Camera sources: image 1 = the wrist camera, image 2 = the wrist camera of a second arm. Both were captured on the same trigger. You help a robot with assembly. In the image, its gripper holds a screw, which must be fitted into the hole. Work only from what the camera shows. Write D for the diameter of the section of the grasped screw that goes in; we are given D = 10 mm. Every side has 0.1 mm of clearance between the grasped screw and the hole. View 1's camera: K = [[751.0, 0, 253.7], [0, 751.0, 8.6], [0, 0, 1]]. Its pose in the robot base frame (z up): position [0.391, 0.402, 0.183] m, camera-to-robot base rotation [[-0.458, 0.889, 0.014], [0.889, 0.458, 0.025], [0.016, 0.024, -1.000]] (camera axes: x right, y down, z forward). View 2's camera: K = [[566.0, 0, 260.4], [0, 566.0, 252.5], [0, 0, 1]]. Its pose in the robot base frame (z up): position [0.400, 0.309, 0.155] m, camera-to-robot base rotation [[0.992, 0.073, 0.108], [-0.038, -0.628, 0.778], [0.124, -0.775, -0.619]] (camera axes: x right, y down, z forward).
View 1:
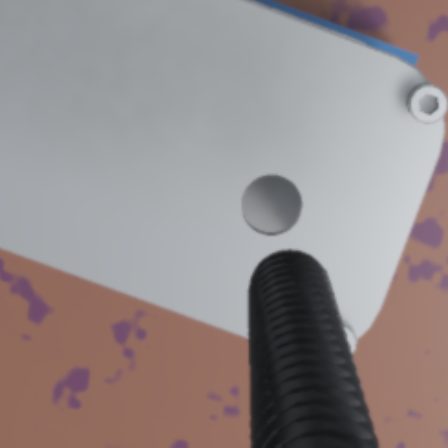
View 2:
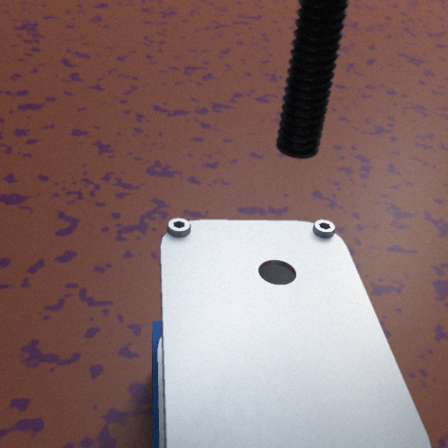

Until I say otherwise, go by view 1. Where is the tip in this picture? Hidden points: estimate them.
(289, 288)
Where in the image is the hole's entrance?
(271, 205)
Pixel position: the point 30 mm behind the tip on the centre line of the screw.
(313, 440)
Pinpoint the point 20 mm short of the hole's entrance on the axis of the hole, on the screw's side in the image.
(277, 245)
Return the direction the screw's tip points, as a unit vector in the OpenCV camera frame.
[-0.02, -0.02, 1.00]
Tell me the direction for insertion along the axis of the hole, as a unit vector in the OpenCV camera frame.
[-0.02, -0.02, 1.00]
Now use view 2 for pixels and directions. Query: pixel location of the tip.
(296, 148)
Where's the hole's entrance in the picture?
(277, 272)
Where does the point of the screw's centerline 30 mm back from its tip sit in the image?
(322, 10)
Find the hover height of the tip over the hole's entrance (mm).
36.4 mm
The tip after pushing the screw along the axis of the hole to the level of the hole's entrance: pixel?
(274, 271)
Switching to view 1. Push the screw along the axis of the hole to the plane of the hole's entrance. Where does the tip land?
(275, 201)
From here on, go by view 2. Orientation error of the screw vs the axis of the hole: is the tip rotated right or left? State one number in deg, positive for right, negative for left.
0
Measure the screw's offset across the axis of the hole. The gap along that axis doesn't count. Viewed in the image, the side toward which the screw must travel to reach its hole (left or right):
Right
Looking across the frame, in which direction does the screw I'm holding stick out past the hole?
To the left.
